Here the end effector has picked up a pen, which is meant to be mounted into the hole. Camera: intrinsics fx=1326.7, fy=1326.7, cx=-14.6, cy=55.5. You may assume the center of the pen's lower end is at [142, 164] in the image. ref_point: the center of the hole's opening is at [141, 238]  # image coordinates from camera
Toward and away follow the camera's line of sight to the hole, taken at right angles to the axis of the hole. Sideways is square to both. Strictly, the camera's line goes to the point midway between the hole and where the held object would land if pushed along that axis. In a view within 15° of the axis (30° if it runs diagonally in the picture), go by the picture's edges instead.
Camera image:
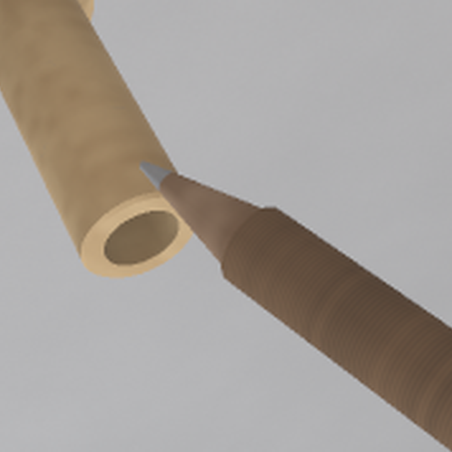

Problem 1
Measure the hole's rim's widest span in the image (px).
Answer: 81 px
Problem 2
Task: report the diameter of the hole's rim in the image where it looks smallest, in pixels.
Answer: 45 px
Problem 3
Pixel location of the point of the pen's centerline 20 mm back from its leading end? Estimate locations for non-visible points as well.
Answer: [306, 283]
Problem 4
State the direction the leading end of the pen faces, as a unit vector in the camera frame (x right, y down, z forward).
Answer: [-0.60, -0.44, 0.67]
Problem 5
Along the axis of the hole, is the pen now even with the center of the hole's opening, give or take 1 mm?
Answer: Yes
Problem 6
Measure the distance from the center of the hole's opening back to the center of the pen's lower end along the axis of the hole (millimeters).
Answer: 0.3 mm
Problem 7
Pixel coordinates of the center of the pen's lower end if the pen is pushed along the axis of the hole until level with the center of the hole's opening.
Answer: [140, 162]
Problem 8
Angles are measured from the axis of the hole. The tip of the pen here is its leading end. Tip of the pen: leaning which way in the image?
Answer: Left
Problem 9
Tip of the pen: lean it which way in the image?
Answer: Right
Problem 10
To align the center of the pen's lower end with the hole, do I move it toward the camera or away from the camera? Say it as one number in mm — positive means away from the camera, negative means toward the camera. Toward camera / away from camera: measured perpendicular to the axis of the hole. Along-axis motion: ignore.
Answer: 11.3
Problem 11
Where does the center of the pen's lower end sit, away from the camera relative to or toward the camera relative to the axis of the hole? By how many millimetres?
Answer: Toward, 11.3 mm
